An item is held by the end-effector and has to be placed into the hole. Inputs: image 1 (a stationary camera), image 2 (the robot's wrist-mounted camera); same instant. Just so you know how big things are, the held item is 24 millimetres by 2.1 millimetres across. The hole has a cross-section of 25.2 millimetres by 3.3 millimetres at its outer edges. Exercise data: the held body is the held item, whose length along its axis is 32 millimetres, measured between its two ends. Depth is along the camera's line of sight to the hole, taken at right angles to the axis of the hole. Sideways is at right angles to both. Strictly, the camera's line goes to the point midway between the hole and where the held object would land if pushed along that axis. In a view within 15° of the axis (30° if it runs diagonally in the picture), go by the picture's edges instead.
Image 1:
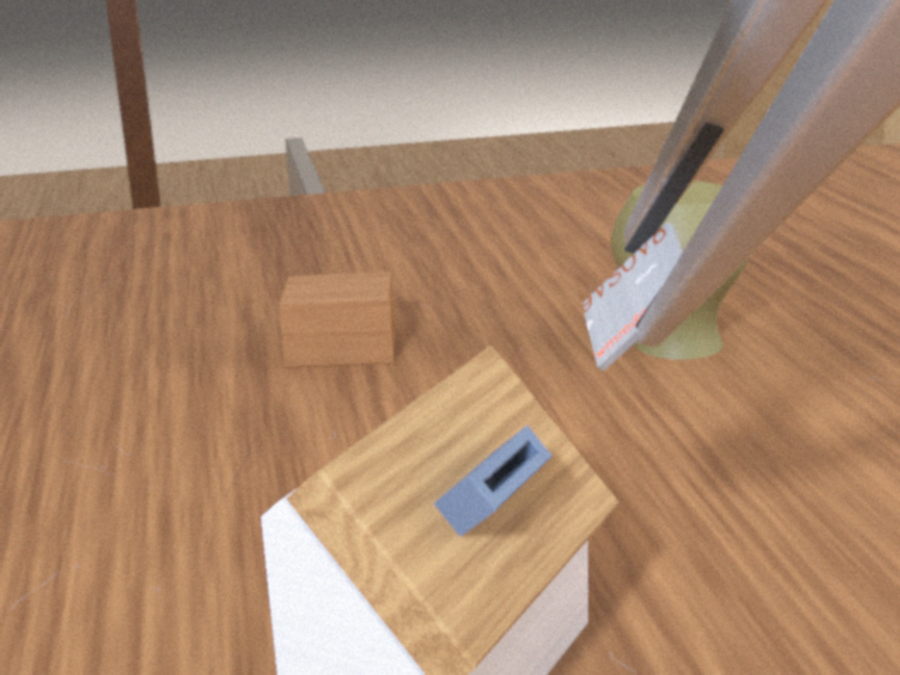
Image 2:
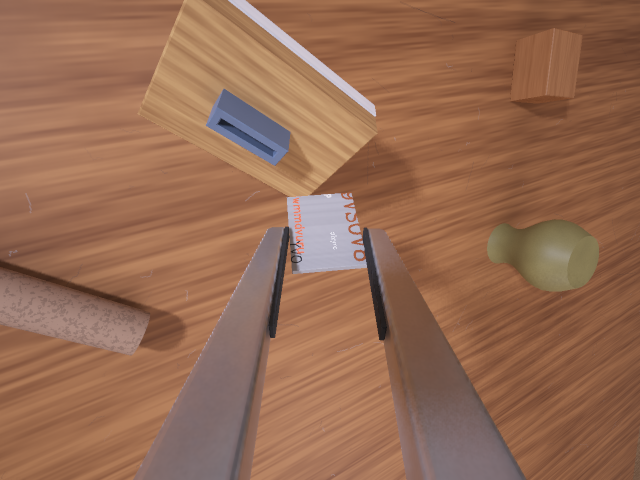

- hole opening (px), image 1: (512, 465)
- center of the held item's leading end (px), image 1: (592, 336)
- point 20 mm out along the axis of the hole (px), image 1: (567, 424)
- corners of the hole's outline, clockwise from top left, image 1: (485, 481), (530, 440), (539, 450), (493, 492)
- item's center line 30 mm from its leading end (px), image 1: (675, 259)
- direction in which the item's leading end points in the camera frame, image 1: [-0.61, 0.62, 0.49]
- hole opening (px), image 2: (248, 139)
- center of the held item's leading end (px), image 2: (319, 196)
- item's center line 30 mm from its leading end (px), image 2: (329, 264)
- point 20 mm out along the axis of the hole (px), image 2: (240, 172)
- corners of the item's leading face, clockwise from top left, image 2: (286, 196), (351, 192), (350, 196), (287, 200)
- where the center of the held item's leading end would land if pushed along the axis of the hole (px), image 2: (319, 154)
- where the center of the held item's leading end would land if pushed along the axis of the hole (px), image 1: (529, 387)
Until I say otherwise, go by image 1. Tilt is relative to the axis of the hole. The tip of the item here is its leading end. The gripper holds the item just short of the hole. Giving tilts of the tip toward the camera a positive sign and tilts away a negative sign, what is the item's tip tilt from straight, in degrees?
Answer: +6°
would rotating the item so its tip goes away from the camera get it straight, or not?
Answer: yes
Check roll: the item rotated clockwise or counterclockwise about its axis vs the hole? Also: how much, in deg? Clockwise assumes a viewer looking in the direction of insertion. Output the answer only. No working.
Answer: counterclockwise, 38°
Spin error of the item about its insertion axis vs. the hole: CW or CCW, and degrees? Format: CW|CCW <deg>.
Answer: CCW 38
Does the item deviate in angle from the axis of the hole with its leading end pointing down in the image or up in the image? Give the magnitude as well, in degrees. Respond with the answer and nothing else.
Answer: down, 4°
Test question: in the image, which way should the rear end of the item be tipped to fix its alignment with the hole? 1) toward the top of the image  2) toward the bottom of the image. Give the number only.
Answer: 2
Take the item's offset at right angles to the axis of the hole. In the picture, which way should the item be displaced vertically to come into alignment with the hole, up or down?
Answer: Down
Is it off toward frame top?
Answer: Yes
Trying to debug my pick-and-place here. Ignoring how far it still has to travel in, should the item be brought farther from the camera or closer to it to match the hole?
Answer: Closer
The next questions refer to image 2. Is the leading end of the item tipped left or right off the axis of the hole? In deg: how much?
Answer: left, 7°
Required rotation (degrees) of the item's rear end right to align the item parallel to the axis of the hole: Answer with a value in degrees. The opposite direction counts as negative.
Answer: -7
